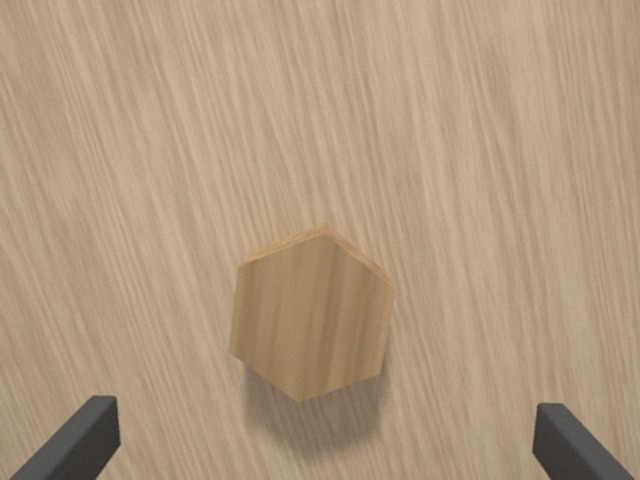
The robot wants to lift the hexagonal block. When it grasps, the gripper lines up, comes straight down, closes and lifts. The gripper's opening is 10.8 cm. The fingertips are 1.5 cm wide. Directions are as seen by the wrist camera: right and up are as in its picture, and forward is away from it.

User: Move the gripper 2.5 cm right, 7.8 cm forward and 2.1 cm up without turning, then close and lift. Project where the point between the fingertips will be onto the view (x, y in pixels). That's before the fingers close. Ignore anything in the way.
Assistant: (380, 301)

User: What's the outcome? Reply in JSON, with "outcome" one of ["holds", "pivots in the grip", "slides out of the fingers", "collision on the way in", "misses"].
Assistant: {"outcome": "collision on the way in"}

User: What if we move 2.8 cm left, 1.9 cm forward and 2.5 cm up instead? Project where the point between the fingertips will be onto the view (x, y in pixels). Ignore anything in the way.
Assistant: (231, 316)

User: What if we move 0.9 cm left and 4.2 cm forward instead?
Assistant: (299, 375)

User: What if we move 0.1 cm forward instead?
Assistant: (325, 422)
